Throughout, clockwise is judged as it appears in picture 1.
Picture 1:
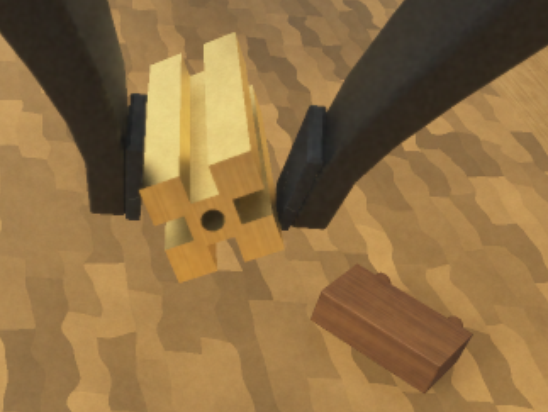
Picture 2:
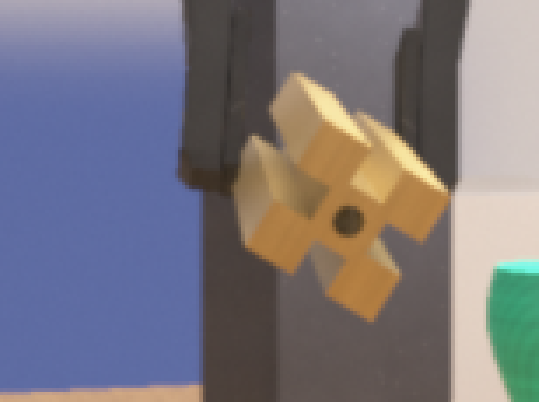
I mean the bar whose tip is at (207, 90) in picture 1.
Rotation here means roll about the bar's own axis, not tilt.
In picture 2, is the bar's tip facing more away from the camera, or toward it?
toward

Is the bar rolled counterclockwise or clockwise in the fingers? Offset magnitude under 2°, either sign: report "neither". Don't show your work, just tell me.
counterclockwise

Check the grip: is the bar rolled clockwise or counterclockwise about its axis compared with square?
counterclockwise
